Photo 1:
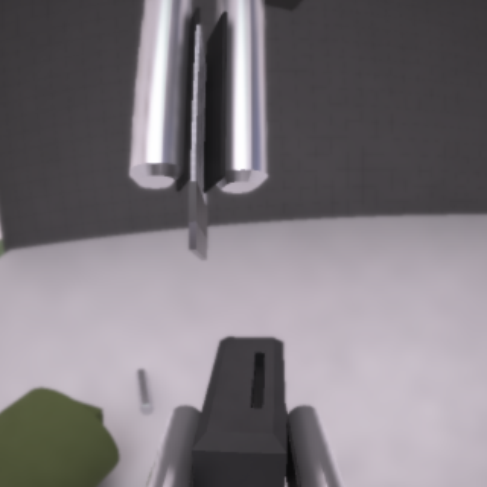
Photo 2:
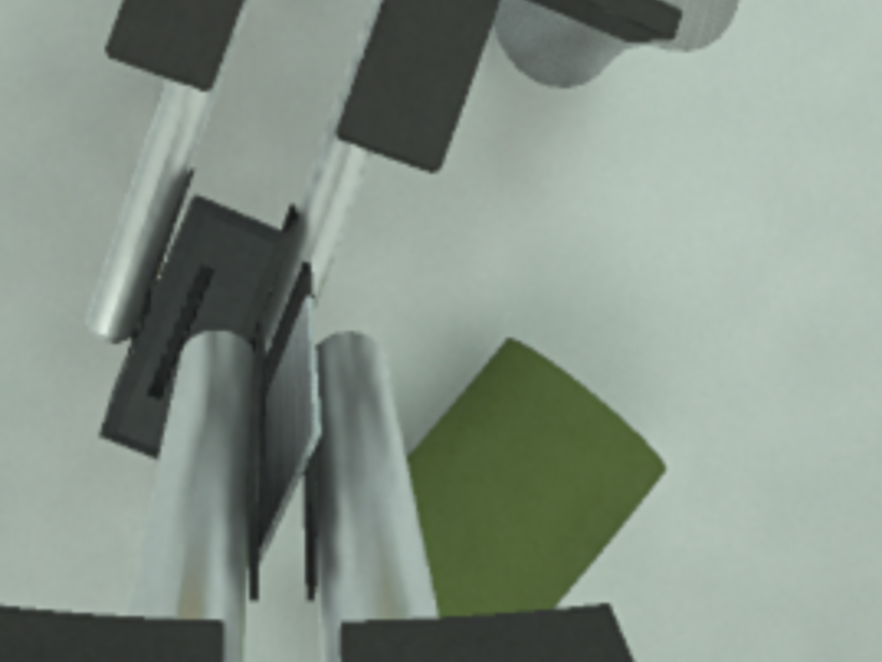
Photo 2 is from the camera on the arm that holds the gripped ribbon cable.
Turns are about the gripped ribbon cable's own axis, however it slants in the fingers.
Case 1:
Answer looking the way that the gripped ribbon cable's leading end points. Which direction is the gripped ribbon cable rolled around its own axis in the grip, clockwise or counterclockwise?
clockwise
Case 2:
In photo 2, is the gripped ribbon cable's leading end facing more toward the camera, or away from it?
away
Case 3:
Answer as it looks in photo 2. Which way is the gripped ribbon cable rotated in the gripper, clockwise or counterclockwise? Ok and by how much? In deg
19° clockwise
